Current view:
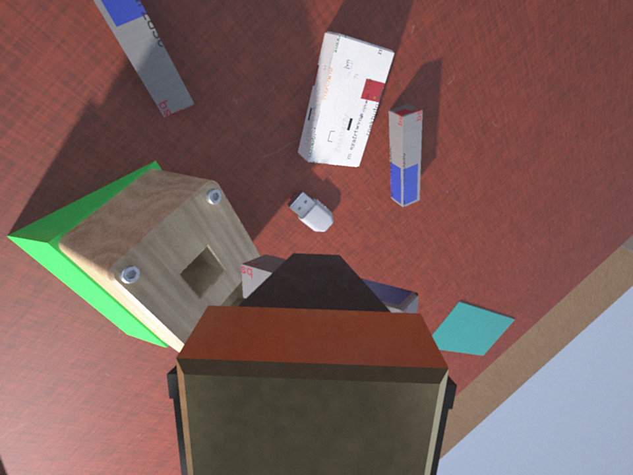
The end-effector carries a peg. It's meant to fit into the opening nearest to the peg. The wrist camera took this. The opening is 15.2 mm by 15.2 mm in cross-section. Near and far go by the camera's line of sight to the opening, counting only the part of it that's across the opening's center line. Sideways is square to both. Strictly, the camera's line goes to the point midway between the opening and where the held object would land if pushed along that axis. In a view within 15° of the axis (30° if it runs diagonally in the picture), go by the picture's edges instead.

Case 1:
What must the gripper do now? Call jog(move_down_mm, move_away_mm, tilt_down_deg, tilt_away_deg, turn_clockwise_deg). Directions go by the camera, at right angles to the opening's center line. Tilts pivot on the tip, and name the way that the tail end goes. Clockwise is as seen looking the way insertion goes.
jog(6.7, -4.2, 4, -1, -31)
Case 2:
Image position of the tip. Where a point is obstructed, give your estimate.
(253, 274)
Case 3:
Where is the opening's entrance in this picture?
(204, 272)
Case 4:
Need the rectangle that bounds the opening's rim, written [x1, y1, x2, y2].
[180, 246, 225, 297]
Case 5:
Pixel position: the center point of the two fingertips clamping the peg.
(315, 283)
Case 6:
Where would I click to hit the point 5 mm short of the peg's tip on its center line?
(263, 277)
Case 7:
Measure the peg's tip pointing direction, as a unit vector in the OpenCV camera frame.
[-0.82, -0.16, 0.55]
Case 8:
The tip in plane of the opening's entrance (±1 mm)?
no
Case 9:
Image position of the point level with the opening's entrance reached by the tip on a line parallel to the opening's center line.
(218, 260)
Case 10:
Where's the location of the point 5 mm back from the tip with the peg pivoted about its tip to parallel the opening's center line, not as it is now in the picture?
(262, 278)
